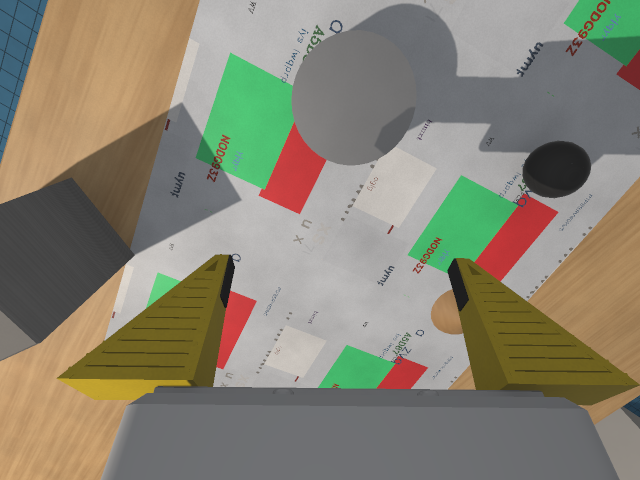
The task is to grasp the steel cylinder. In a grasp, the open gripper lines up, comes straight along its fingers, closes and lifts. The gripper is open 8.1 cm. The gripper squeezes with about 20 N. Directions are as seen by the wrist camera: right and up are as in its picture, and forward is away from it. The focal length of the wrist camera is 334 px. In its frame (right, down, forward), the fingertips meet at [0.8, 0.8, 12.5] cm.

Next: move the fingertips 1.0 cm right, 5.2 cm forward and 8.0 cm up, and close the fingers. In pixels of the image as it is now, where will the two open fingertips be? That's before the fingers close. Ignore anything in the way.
[277, 102] and [430, 106]

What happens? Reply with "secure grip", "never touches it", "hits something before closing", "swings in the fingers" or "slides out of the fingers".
secure grip

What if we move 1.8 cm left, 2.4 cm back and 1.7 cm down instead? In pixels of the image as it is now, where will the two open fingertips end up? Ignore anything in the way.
[151, 322] and [422, 326]

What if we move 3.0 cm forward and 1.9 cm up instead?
[250, 216] and [425, 219]
